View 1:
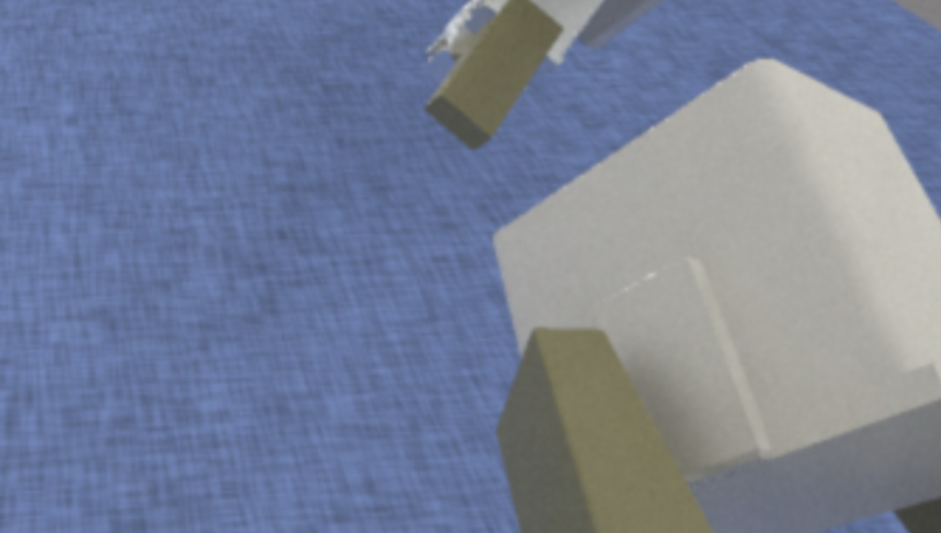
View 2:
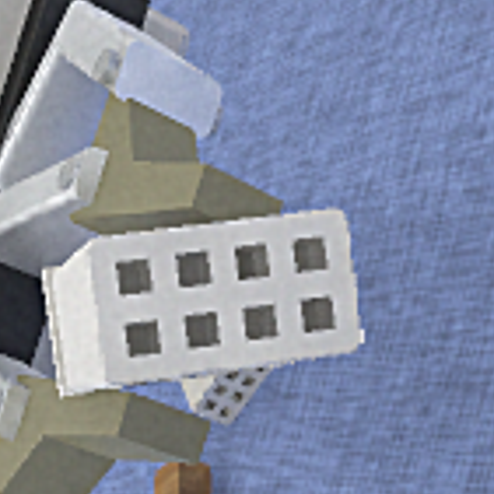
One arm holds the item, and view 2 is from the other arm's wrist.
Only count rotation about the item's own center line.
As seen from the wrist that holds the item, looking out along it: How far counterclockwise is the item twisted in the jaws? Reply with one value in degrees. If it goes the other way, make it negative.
-27
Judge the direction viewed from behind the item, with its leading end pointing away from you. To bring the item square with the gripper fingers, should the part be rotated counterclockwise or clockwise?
counterclockwise
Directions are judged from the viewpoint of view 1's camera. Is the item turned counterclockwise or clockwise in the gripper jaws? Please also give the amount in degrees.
27 degrees clockwise
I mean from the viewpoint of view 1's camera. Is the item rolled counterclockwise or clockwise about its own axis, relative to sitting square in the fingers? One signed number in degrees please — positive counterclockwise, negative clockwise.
-27
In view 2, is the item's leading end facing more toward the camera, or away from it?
toward
